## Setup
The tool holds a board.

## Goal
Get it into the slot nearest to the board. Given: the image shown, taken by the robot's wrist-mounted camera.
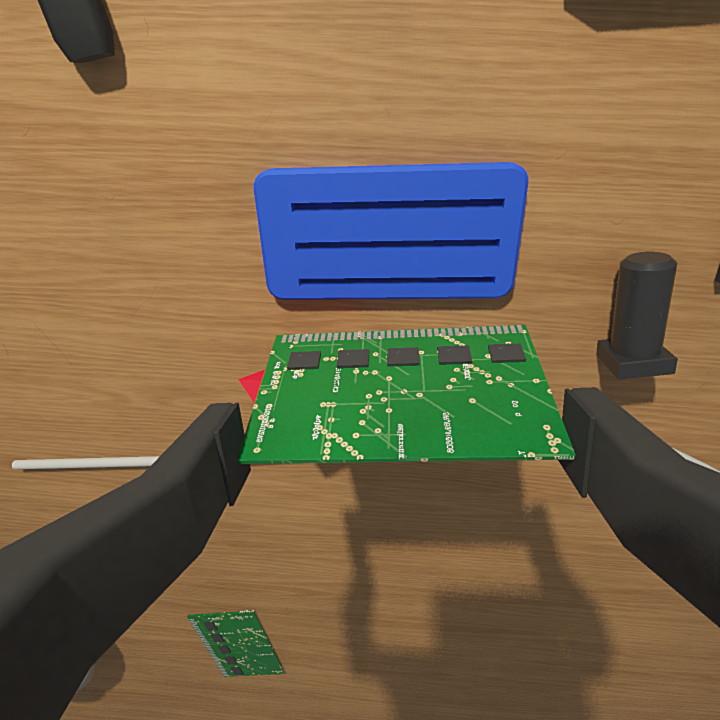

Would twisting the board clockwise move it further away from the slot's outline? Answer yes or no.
No
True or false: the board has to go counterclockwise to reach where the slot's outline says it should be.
False.
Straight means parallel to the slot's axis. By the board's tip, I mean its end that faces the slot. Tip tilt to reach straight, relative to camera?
12° away from the camera.
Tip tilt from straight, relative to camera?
12° toward the camera.
